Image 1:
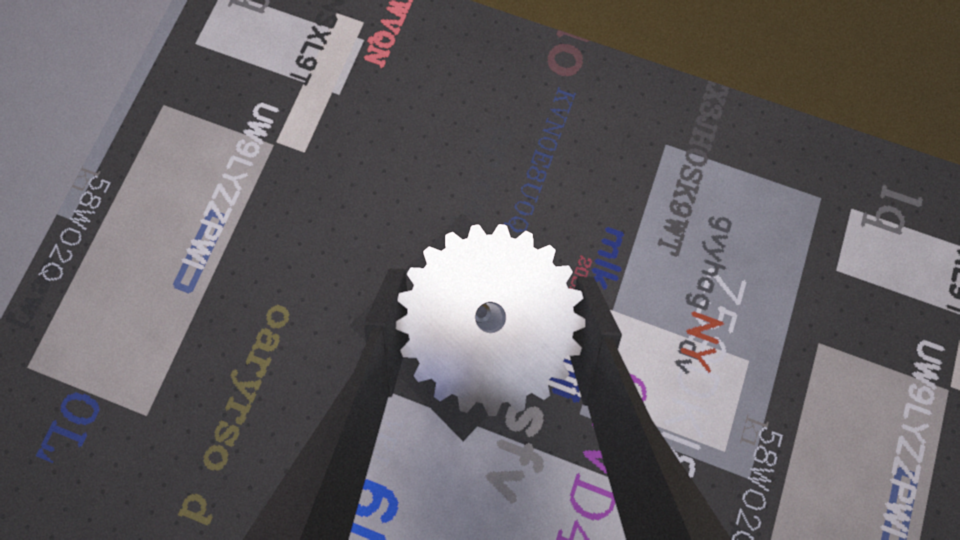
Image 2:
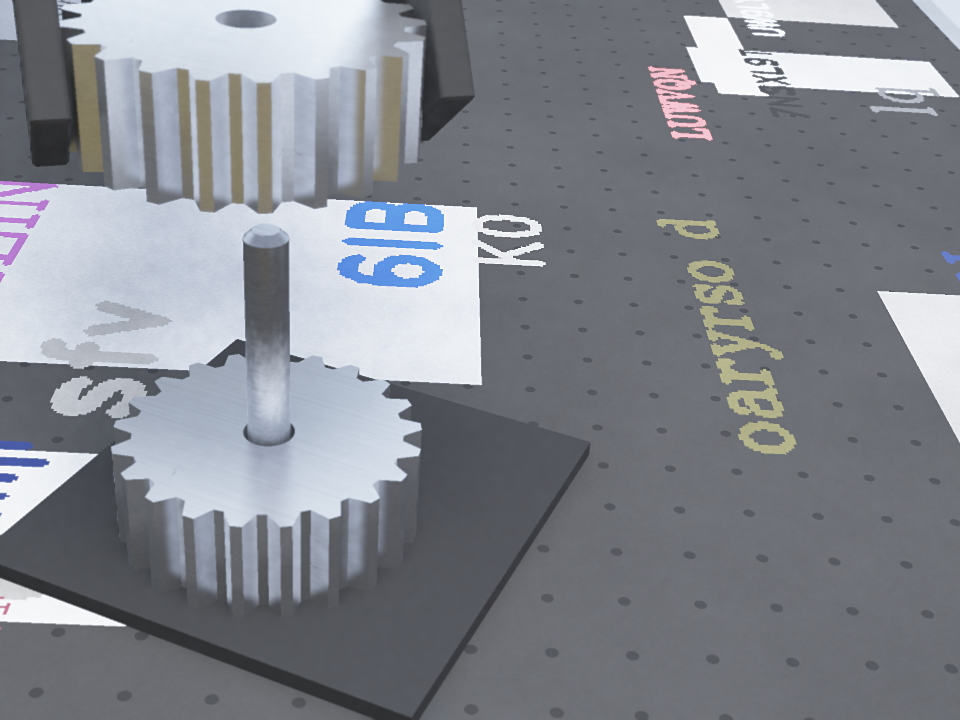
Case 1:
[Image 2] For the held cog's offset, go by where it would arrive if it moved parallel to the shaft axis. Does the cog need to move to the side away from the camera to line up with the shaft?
No
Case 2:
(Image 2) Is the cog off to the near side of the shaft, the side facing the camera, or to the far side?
far
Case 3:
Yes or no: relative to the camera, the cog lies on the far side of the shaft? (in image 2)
Yes
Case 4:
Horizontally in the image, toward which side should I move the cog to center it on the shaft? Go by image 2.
The right.
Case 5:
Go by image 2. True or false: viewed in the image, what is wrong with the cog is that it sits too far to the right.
False
